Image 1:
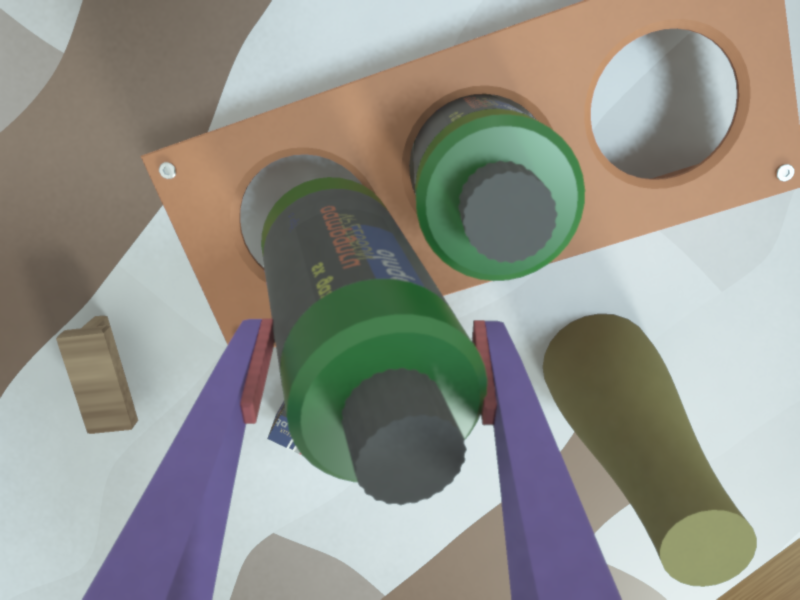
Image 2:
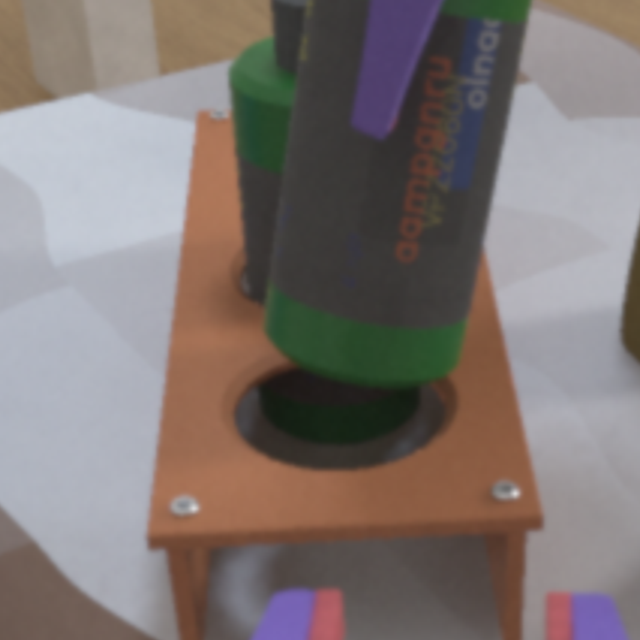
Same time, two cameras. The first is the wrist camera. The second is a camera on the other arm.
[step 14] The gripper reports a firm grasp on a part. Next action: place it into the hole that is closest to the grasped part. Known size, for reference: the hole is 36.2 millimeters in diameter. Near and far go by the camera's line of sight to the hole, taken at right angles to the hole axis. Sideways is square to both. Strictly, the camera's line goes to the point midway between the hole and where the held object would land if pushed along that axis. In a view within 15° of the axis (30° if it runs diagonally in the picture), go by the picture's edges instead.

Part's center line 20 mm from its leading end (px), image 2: [379, 239]
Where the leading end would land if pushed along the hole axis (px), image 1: [330, 232]
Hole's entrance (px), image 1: [306, 224]
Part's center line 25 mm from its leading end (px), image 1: [344, 281]
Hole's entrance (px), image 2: [340, 401]
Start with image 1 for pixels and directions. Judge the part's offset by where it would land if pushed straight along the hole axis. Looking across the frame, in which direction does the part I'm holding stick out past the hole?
To the right.
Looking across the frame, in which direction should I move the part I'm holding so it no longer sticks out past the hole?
To the left.
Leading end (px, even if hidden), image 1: [327, 238]
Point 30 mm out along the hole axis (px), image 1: [287, 258]
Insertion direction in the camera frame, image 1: [0.01, -0.35, 0.94]
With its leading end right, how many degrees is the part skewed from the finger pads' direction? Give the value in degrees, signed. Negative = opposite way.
-14
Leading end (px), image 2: [360, 353]
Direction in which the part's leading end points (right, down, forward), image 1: [-0.24, -0.46, 0.86]
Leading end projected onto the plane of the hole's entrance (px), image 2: [361, 383]
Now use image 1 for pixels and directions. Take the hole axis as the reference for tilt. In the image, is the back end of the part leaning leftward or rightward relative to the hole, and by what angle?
Rightward, 16°
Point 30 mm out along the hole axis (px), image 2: [331, 240]
